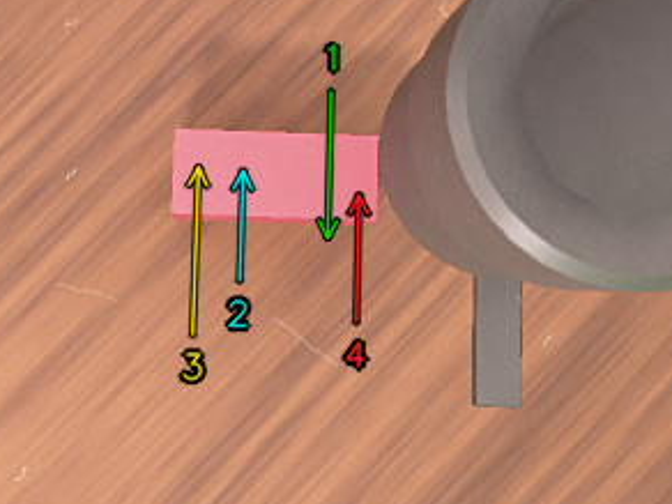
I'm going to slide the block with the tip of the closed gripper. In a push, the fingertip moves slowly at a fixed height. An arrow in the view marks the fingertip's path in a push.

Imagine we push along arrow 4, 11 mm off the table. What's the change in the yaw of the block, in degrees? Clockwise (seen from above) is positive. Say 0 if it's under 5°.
-21

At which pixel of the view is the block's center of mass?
(271, 179)

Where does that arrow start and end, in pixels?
From (356, 322) to (359, 195)
